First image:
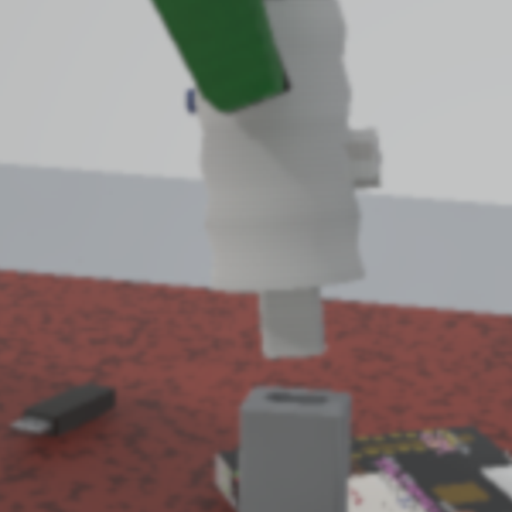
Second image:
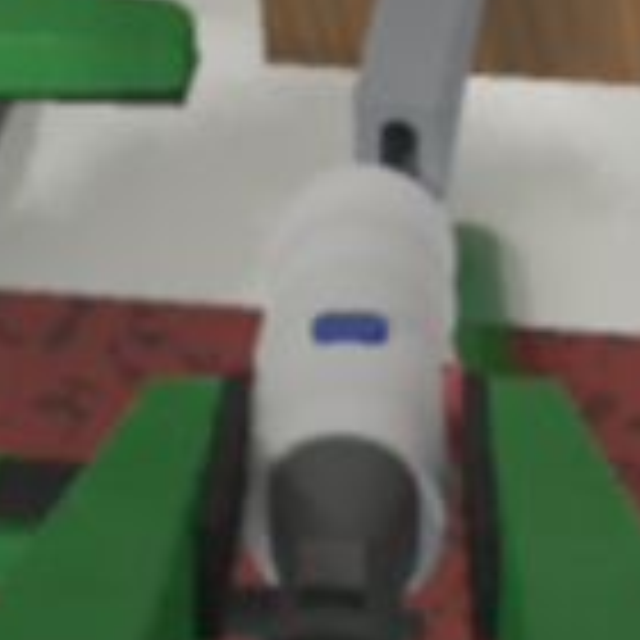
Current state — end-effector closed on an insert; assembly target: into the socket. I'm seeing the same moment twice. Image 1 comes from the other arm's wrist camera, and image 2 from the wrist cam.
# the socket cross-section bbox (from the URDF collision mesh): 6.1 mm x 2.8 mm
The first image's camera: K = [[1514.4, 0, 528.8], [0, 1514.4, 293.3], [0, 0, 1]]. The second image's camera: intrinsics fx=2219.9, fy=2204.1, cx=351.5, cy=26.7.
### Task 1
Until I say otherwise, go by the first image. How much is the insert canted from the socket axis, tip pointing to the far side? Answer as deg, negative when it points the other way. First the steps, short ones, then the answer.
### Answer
If it were straight, the insert would be seen about 73° from end-on
It's seen about 80° from end-on
Its back end leans 80 - 73 = 7° to the far side, so its tip points to the near side
So: -7
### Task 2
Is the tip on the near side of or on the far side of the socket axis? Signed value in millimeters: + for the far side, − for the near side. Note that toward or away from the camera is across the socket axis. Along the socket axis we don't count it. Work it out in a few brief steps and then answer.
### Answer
The first image: tip at [295, 354], socket at [296, 398]
The second image: tip at [367, 198], socket at [399, 154]
Let g be the gap along the axis, d the offset away from the first image's camera, and s the offset to the right in the first image
s ≈ -0.3 mm
In the first image it looks 4.1 mm out along the axis: 0.95 g + 0.32 d = 4.1
In the second image it looks -1.5 mm across the axis (right is positive): 0.94 d + 0.35 s = -1.5
Solving: g = 4.8 mm, d = -1.5 mm
So: -1.5
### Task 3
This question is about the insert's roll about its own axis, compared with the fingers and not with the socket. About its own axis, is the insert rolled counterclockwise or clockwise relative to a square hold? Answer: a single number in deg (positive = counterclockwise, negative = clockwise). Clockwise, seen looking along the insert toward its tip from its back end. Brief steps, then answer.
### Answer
Across its tip, its midline runs from [264, 356] to [325, 352]
Square in the fingers, that would run from [264, 356] to [325, 352]
So it's rolled about 0°
So: 0
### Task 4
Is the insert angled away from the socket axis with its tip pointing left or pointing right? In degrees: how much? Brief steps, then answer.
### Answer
Tip at [295, 354]
20 mm back along its center line: [276, 137]
If it were straight, that would be at [299, 140]
The difference has a component of 23.6 px left
At about 11.26 px/mm, that's 23.6 / 11.26 = 2.1 mm
Its back end leans asin(2.1 / 20) = 6° that way, so its tip points right
So: right, 6 degrees
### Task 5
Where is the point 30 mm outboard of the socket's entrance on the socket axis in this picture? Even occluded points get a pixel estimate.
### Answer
[304, 79]
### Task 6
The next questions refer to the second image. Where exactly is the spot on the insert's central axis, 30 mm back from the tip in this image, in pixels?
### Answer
[345, 499]
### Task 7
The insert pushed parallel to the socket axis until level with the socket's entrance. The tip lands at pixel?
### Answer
[377, 152]
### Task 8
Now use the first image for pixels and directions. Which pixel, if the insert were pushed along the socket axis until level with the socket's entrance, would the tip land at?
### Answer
[293, 403]
